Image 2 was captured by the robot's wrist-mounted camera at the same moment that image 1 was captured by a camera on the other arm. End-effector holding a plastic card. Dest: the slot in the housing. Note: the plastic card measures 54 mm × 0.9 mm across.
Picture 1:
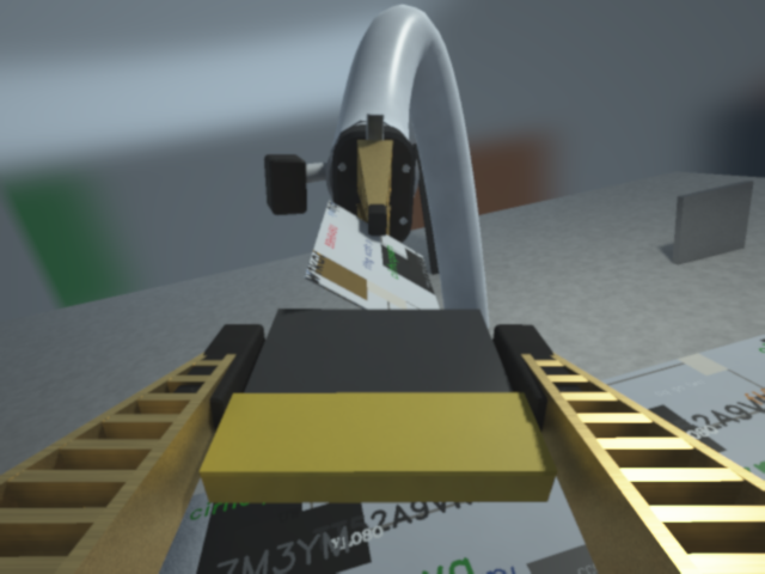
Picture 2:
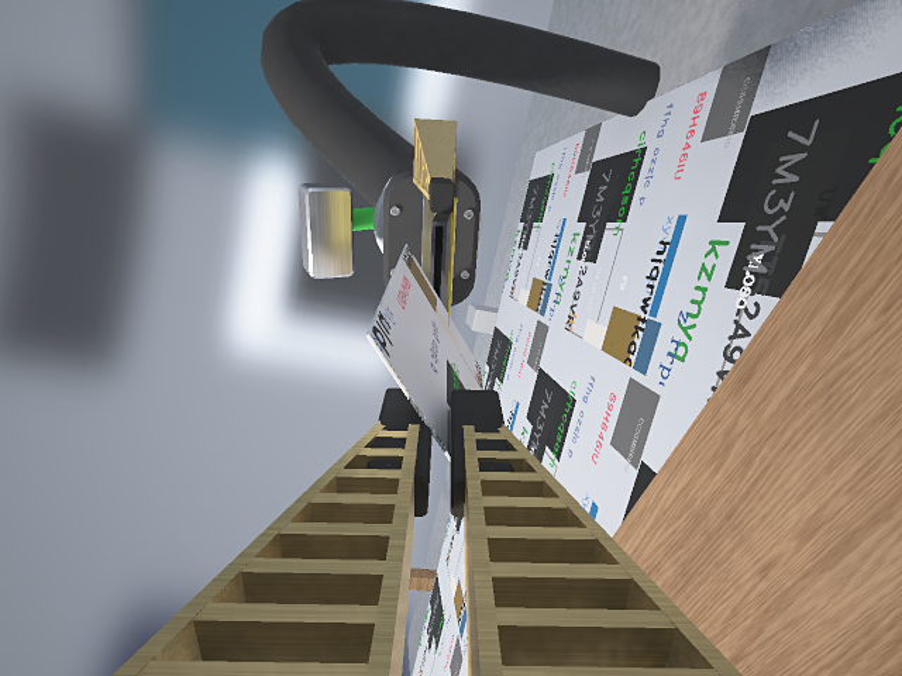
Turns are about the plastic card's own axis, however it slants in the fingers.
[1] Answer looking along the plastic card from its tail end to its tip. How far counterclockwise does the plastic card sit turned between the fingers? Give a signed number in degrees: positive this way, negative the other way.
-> 31
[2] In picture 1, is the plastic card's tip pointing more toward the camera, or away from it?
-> Toward
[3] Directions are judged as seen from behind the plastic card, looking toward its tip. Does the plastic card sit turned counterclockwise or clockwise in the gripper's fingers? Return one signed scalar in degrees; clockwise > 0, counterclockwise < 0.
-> -31
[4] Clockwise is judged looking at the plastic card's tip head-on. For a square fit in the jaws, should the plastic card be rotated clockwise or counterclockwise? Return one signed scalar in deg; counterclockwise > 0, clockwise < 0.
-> 31
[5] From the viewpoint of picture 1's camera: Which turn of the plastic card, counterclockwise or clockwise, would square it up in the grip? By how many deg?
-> Counterclockwise, 31°
